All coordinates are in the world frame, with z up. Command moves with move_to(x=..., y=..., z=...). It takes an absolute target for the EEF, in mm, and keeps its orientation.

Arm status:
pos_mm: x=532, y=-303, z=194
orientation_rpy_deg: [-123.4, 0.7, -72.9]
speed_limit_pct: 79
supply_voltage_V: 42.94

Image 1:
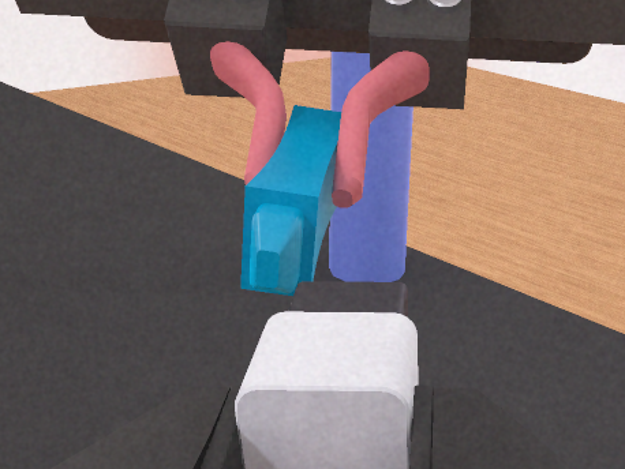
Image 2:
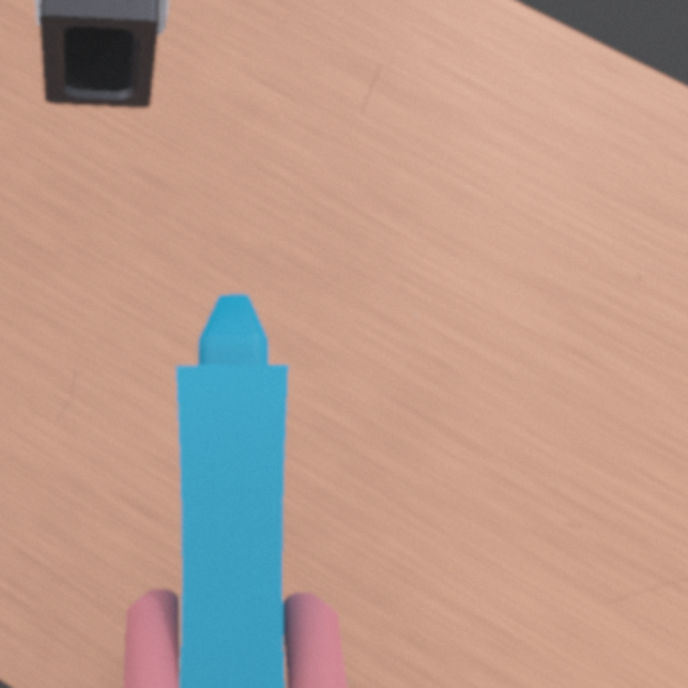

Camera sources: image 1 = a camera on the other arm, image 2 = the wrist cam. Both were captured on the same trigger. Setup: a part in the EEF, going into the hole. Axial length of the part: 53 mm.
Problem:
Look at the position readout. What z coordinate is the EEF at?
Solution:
194
